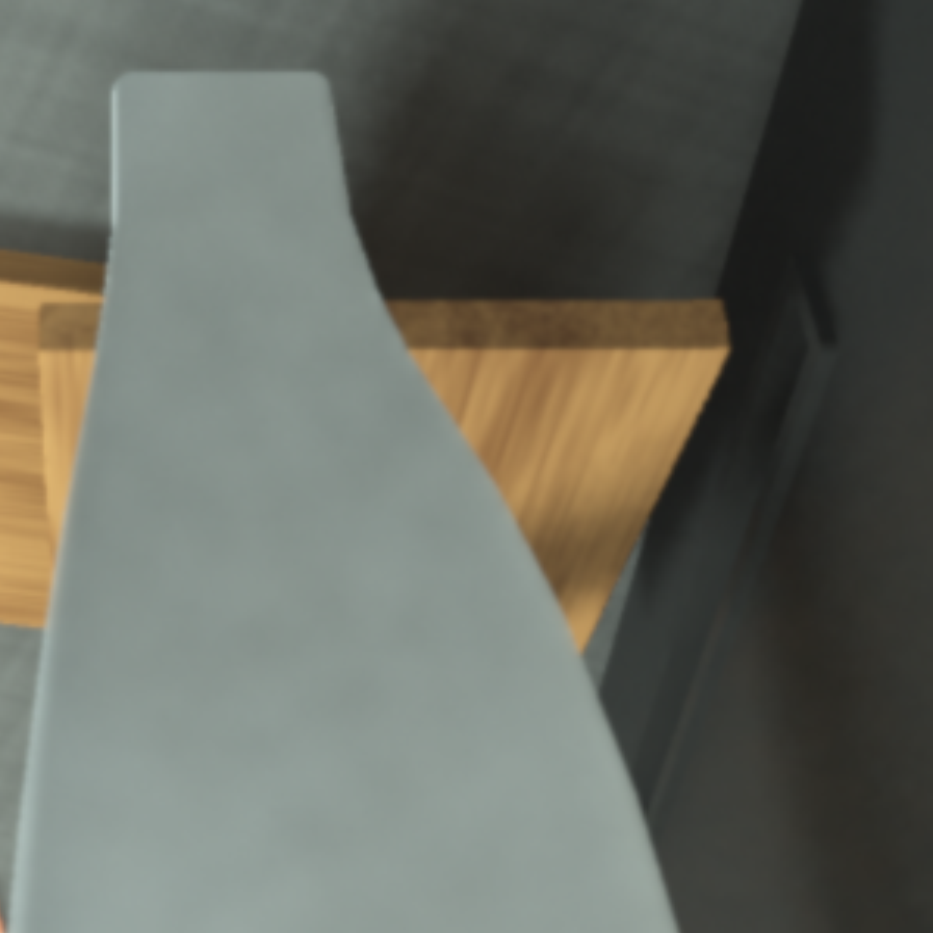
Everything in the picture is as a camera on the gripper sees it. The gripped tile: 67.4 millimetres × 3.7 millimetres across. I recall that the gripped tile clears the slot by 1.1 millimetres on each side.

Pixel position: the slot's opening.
[697, 620]
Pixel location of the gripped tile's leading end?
[619, 553]
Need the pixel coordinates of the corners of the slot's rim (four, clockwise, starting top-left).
[790, 287], [809, 347], [626, 872], [616, 817]
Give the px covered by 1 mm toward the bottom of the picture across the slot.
12.3
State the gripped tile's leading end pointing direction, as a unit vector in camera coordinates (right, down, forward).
[1.00, 0.00, 0.00]
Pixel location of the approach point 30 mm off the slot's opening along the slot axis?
[328, 620]
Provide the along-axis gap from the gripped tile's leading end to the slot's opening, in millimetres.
7.8
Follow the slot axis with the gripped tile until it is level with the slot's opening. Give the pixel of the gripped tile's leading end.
[718, 553]
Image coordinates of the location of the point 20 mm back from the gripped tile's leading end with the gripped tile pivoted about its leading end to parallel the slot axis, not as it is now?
[364, 553]
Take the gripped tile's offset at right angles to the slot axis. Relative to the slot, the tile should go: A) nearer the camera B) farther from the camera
B
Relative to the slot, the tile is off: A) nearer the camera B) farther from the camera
A
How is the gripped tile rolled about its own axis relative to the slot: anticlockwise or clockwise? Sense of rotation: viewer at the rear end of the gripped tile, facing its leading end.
clockwise
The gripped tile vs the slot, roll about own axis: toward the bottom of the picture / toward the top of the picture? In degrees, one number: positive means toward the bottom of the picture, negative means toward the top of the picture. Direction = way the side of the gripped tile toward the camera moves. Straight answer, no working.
13
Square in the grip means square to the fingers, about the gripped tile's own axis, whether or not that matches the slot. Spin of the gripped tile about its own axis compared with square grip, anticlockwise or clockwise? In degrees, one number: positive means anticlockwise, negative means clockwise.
-21
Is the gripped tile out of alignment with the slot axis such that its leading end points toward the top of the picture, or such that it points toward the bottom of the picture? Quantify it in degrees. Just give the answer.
0°
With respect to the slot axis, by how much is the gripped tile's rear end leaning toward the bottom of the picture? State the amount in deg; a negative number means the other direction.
0
